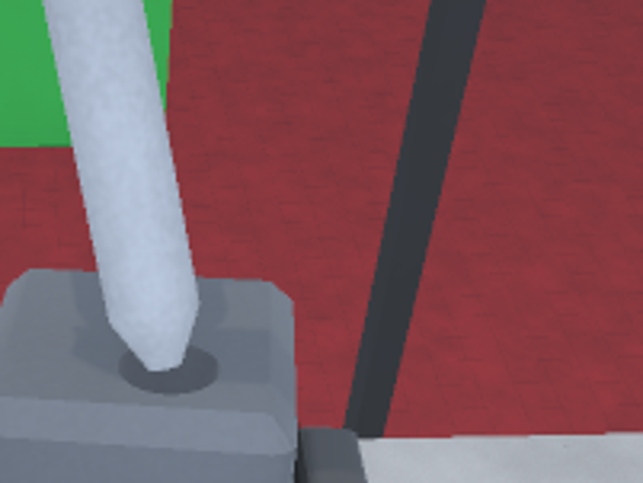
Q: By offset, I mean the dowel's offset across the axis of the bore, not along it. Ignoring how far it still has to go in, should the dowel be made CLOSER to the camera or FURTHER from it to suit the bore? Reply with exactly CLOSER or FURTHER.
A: FURTHER

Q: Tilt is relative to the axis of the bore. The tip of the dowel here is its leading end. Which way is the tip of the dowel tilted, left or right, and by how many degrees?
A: Right, 14 degrees

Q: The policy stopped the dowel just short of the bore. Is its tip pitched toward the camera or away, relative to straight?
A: Its tip is pitched toward the camera.
